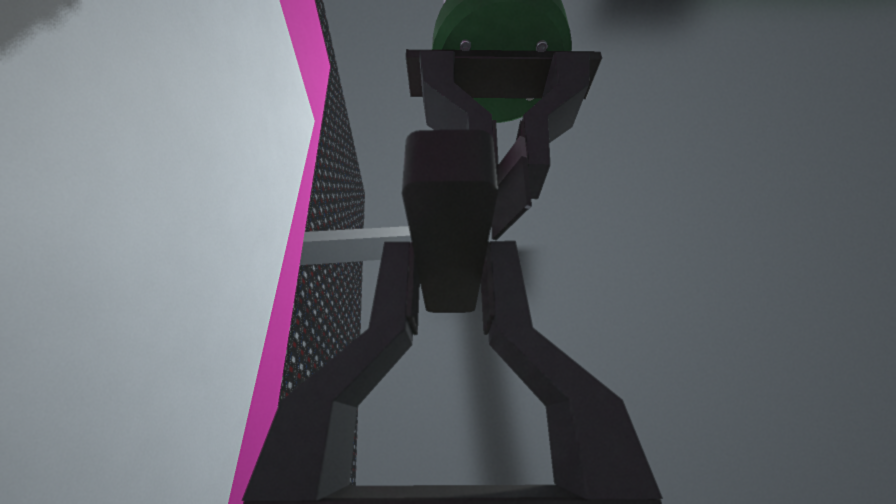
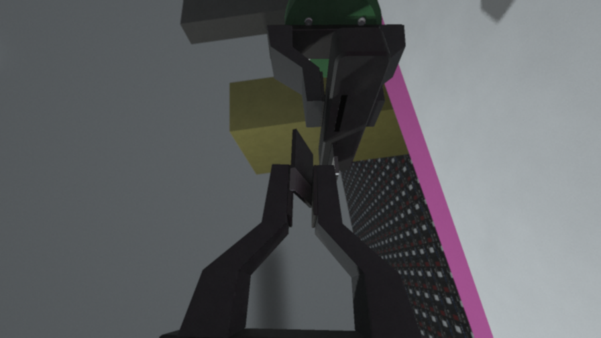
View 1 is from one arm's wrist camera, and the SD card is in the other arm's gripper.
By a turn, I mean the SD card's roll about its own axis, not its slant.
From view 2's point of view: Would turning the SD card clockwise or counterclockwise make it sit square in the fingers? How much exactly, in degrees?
Clockwise, 22°
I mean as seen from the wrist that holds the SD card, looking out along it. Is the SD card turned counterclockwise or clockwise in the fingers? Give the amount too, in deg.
Counterclockwise, 22°
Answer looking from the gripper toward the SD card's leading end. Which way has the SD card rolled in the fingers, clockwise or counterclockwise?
Counterclockwise
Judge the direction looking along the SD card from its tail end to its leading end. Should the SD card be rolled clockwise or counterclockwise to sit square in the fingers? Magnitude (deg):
Clockwise, 22°
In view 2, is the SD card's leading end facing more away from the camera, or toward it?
Away
